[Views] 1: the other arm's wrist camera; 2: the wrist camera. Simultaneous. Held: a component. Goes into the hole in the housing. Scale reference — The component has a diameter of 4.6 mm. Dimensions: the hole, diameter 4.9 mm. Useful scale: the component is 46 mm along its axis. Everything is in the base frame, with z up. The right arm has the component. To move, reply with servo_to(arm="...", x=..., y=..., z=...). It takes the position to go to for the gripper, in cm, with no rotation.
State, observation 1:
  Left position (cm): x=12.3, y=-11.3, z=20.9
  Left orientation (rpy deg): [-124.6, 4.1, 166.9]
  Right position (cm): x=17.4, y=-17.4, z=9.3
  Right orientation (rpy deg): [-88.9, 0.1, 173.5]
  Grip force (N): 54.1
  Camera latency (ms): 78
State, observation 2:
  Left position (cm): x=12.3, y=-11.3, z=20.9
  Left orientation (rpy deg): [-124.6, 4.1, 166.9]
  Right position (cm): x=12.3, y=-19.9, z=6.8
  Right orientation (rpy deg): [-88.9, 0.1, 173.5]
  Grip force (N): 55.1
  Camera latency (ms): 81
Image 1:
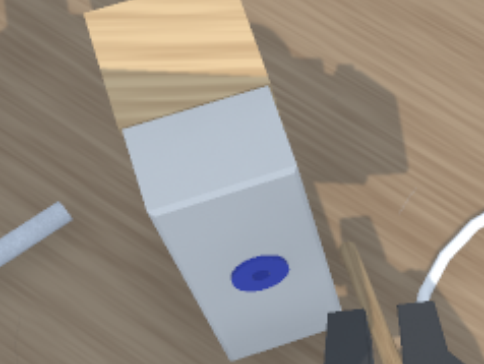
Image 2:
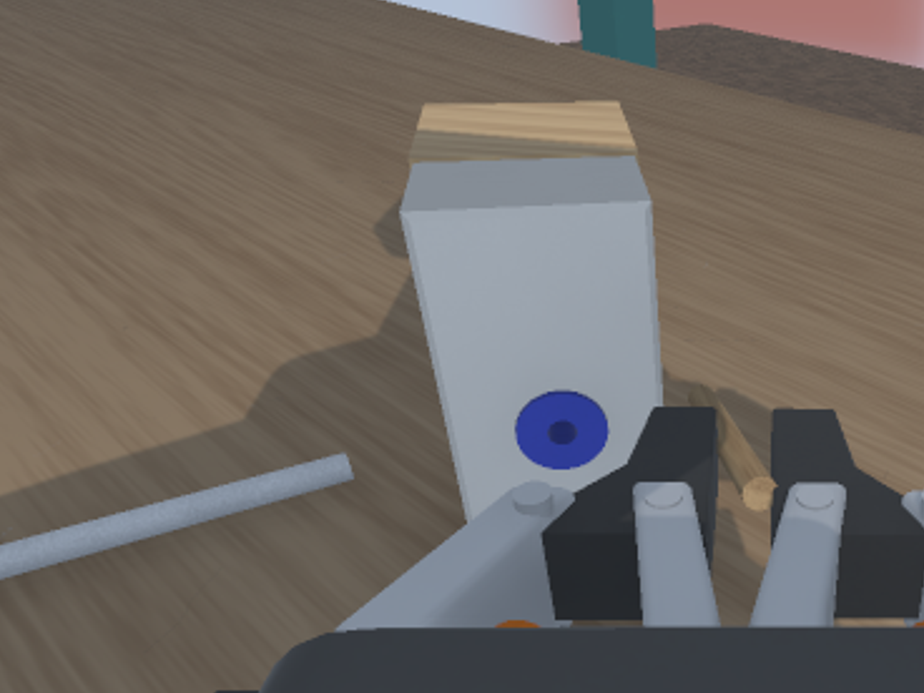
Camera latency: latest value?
81 ms
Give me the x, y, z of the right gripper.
x=12.3, y=-19.9, z=6.8
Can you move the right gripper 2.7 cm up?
servo_to(arm="right", x=12.3, y=-19.9, z=9.5)
